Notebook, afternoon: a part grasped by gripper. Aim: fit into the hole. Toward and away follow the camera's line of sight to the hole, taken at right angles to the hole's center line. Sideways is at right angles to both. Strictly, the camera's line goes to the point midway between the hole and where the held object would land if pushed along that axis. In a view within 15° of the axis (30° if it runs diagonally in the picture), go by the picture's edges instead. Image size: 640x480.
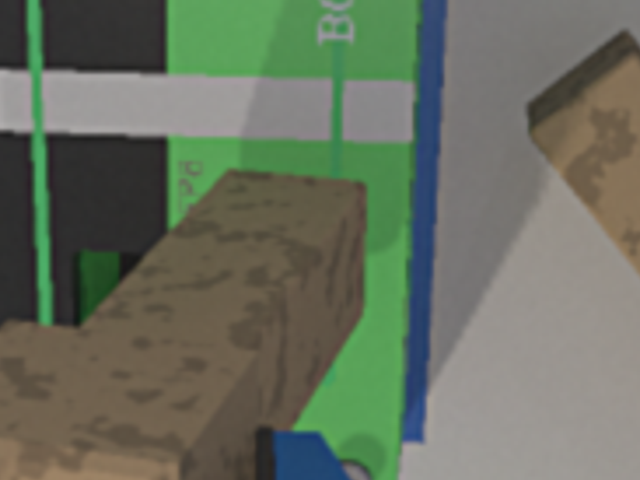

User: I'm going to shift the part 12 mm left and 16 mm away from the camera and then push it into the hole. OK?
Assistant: No. Tilt the part's tail end 9° right and 8° toward the camera, pivoting on its leading end. Then make that move, and slide it straight in.
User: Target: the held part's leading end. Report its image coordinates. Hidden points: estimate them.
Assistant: (296, 242)
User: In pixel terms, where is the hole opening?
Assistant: (145, 323)
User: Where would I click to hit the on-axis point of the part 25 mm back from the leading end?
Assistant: (223, 338)
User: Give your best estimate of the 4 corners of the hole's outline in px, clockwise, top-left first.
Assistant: (70, 250), (217, 256), (217, 395), (75, 388)
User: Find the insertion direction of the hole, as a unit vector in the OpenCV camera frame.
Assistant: [0.14, -0.41, 0.90]
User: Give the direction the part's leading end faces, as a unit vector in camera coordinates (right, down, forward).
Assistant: [0.32, -0.46, 0.83]
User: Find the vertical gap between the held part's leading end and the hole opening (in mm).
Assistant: 2 mm
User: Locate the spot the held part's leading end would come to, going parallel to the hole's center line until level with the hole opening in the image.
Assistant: (297, 236)
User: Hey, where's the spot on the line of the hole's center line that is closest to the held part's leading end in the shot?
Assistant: (142, 330)
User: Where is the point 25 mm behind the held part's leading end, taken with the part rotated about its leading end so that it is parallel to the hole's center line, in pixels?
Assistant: (272, 322)
